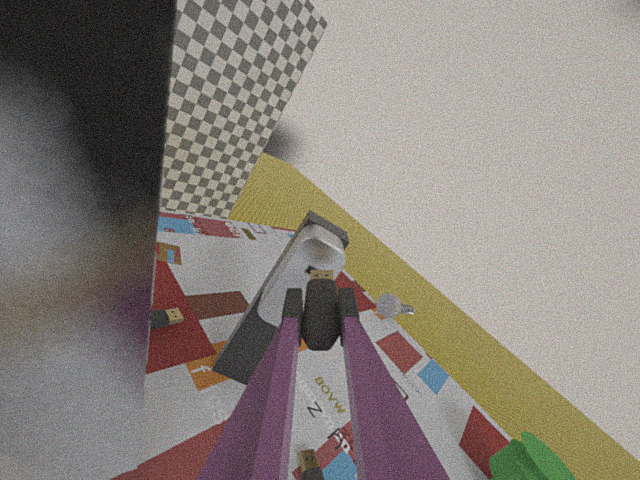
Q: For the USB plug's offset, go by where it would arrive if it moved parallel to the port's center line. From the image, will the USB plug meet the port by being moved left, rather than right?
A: Yes
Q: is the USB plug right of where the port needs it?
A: yes
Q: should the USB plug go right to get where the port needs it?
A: no
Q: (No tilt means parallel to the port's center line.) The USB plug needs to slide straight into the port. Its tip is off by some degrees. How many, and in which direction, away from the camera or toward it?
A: 2 degrees, toward the camera.
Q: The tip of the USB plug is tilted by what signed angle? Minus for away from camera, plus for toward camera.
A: +2°
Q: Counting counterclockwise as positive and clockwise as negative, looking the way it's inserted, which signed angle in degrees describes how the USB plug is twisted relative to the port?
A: 33°
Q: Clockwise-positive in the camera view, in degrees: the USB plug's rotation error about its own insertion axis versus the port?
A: -33°
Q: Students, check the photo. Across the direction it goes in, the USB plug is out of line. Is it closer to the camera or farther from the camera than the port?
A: Closer
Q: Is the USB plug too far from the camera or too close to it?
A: Too close to the camera, by 5 mm.
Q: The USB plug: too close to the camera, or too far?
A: Too close
